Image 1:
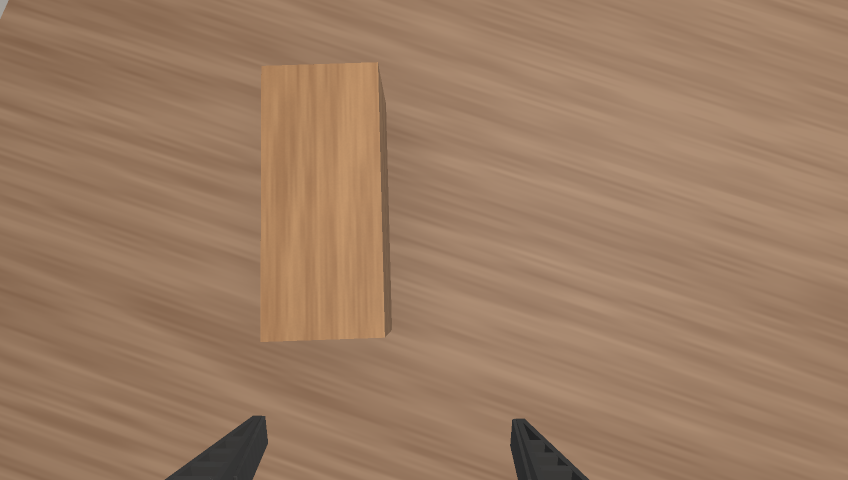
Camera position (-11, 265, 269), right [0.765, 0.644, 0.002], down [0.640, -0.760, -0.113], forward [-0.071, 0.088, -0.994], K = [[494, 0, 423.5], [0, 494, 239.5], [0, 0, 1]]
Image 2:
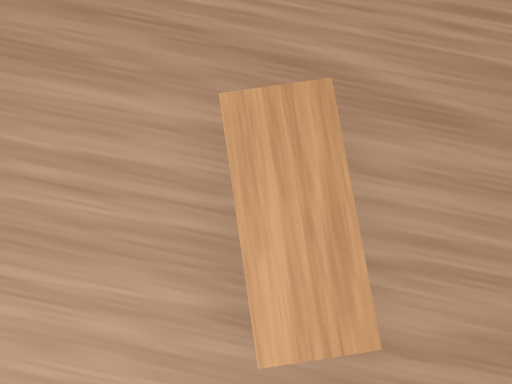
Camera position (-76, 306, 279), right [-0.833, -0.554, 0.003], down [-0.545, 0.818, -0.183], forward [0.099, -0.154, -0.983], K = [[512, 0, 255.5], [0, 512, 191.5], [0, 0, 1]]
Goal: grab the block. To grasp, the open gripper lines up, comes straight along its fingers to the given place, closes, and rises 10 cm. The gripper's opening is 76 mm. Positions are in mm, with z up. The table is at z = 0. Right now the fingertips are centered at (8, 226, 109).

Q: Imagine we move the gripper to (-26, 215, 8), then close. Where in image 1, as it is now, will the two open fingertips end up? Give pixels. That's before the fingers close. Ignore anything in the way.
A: (265, 350) and (412, 352)

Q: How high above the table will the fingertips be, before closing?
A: 8 mm

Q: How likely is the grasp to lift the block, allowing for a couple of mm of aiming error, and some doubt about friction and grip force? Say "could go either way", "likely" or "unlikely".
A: unlikely

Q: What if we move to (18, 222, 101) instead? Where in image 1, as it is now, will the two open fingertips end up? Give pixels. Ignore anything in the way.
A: (288, 453) and (521, 455)

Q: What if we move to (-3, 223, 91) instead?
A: (253, 401) and (470, 403)
